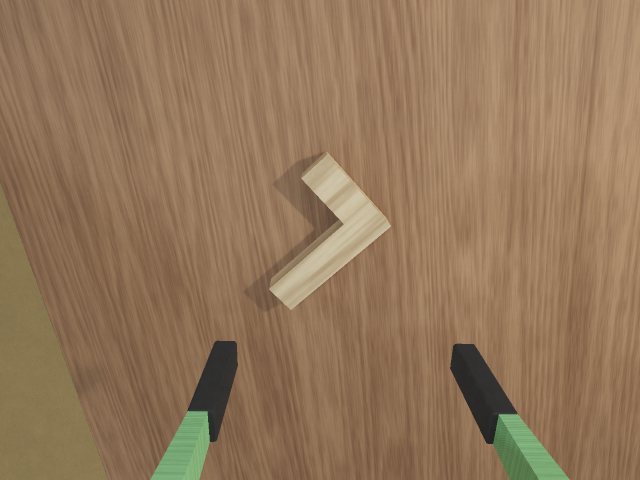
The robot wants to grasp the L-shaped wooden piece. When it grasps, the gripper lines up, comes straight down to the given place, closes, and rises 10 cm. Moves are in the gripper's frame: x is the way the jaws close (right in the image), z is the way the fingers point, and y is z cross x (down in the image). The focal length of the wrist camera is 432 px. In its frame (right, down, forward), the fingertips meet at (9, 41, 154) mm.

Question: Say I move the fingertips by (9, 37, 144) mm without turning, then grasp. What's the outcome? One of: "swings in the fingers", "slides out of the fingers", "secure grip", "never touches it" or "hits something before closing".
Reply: hits something before closing

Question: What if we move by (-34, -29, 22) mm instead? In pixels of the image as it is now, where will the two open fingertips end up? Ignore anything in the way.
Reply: (153, 252) and (353, 255)

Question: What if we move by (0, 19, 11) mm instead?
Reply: (244, 379) and (437, 381)

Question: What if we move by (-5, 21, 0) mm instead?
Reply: (225, 402) and (430, 404)

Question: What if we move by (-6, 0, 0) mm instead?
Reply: (221, 353) and (434, 356)
